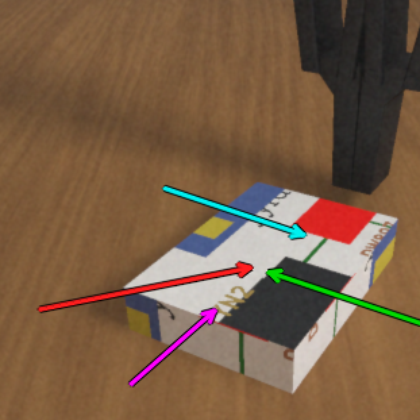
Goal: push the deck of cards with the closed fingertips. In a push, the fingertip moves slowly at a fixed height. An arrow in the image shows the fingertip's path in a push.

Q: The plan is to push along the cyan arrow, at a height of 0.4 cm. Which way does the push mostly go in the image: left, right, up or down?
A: right

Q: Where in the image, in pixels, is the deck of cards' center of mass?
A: [272, 270]

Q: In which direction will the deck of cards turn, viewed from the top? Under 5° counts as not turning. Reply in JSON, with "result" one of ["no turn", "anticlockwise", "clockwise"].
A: {"result": "clockwise"}
